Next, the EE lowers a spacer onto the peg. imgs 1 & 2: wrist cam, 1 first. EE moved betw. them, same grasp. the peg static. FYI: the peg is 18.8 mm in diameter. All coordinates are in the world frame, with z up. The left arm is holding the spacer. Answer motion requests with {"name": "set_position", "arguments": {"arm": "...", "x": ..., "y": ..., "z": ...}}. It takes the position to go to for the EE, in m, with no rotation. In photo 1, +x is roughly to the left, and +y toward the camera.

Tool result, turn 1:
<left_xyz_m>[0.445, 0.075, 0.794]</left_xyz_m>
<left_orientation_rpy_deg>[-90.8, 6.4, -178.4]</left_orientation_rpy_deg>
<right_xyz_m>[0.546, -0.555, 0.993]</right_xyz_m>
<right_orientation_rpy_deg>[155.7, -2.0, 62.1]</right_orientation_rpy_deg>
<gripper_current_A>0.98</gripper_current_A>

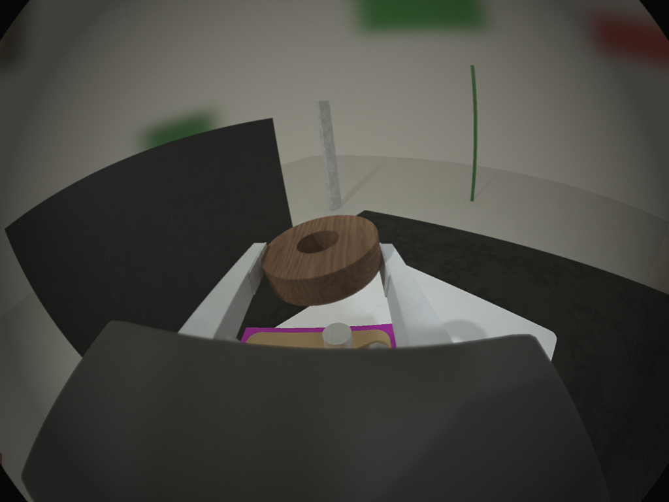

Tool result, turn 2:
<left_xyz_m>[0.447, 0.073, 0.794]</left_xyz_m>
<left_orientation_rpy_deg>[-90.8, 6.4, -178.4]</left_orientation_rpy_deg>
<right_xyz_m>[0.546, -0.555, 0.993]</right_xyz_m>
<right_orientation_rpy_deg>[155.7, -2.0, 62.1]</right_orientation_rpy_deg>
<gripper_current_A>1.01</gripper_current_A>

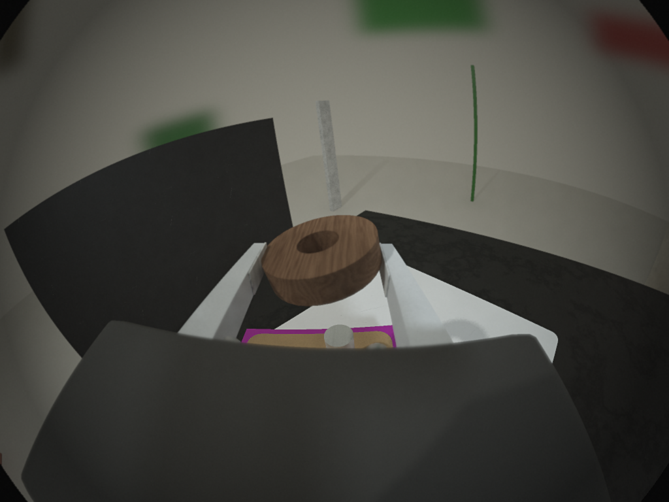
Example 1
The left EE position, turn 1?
[0.445, 0.075, 0.794]

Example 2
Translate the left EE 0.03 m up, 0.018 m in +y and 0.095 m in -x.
{"name": "set_position", "arguments": {"arm": "left", "x": 0.352, "y": 0.091, "z": 0.824}}

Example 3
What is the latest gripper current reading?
1.01 A
